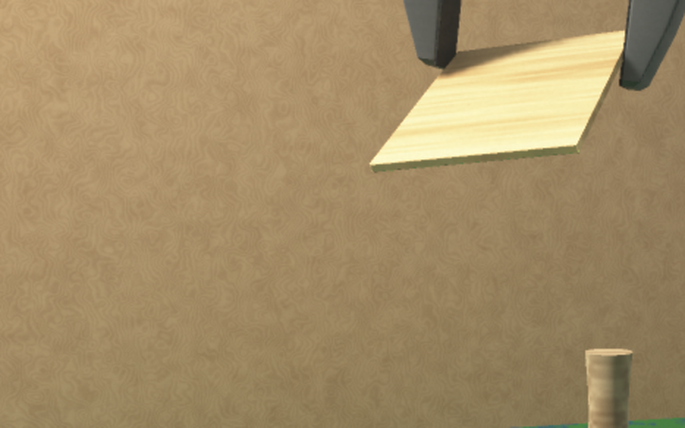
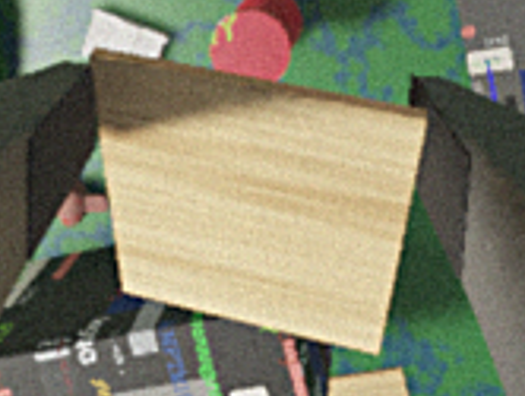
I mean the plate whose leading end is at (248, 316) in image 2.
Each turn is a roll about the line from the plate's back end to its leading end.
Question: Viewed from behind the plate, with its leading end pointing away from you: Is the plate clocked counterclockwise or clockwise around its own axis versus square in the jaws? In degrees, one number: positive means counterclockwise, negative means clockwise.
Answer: -12.8
